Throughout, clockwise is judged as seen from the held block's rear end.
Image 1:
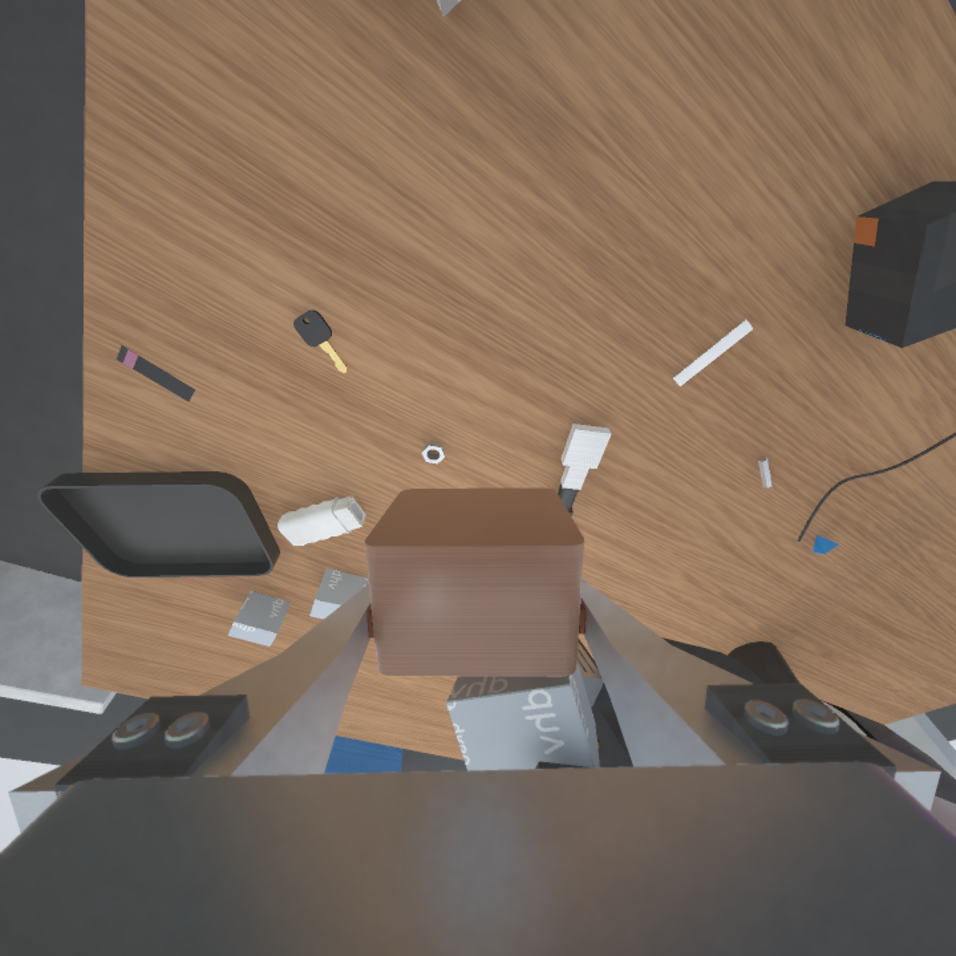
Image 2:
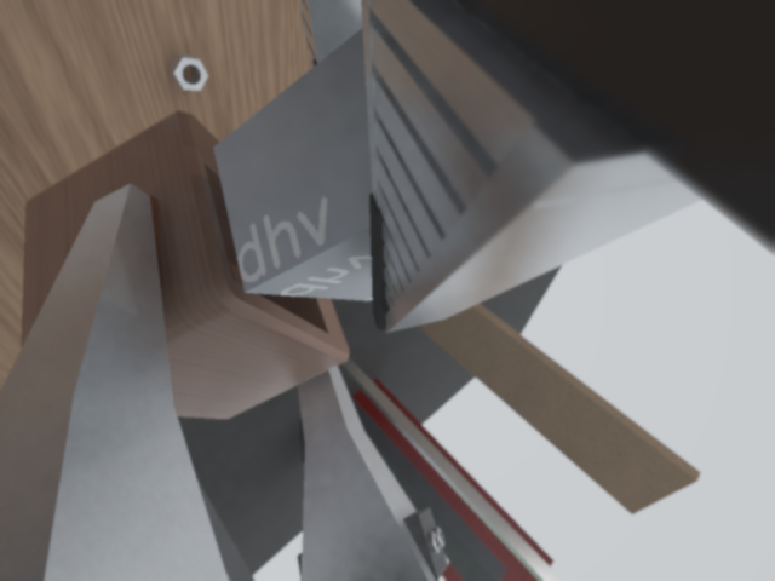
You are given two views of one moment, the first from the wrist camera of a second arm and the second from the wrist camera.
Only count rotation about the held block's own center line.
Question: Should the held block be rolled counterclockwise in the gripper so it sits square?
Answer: no

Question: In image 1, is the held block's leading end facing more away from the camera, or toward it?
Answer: toward
